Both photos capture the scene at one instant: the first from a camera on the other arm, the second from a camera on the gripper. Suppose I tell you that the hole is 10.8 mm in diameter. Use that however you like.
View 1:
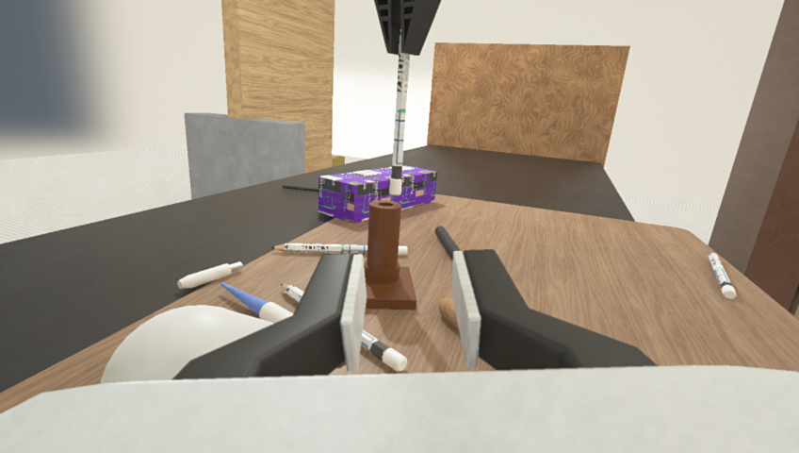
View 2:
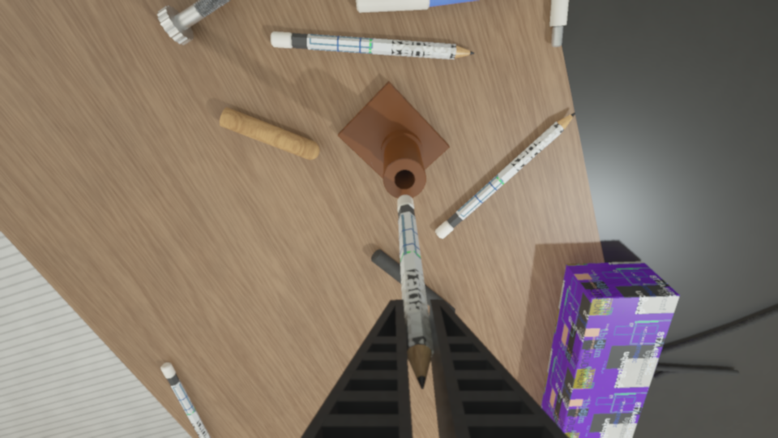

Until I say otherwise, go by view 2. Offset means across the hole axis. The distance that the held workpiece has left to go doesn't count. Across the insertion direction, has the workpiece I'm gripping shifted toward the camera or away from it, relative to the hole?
It has shifted away from the camera.

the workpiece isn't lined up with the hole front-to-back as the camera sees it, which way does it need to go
forward, toward the camera
